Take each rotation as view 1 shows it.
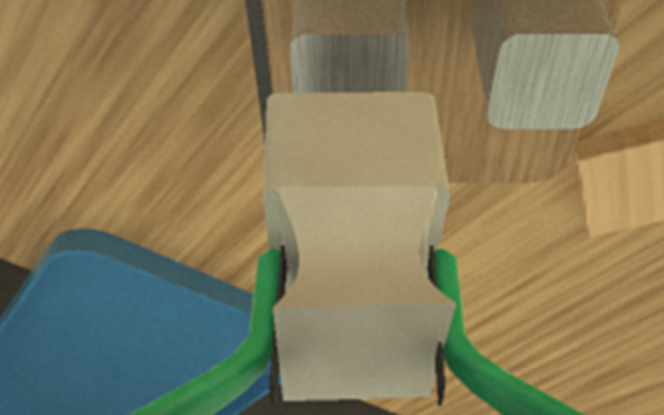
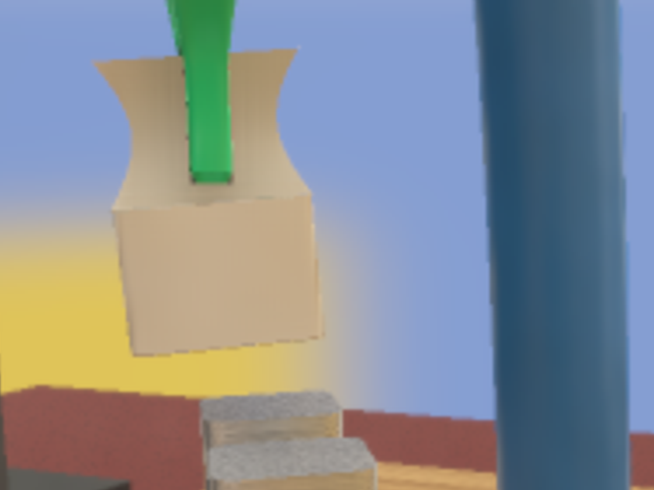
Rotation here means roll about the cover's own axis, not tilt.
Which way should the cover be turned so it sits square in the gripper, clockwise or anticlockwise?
anticlockwise
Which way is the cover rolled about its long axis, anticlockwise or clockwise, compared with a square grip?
clockwise
